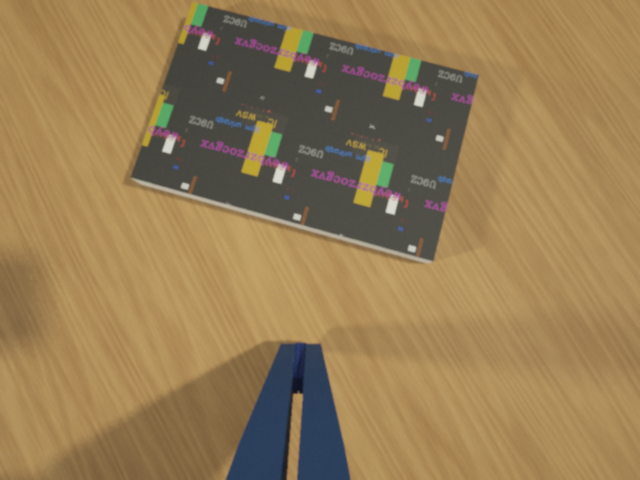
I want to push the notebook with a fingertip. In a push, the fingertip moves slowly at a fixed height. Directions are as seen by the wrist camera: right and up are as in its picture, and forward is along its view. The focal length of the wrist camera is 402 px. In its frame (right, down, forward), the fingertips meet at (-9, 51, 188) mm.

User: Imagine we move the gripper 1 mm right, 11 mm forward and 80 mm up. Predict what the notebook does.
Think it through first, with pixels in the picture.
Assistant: The push goes from (301, 349) to (303, 181).
In the picture, it goes mostly up.
The center of mass is at (307, 130).
The push's line passes through the center of mass.
Pushing up, through the center of mass, slides it with almost no turn.
Answer: It slides along with almost no turn.
